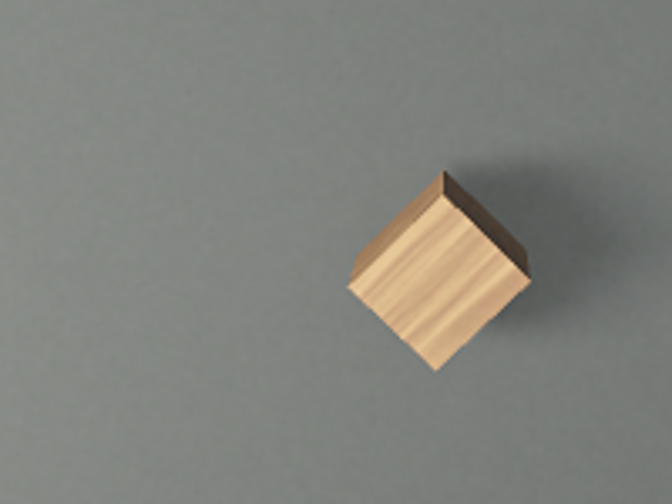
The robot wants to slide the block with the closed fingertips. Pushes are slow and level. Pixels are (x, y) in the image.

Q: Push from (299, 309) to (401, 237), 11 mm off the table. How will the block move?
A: It slides, and turns clockwise by about 45° (seen from above).

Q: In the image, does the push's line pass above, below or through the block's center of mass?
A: Above it

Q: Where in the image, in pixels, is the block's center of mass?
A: (440, 267)

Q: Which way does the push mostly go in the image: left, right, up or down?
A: right
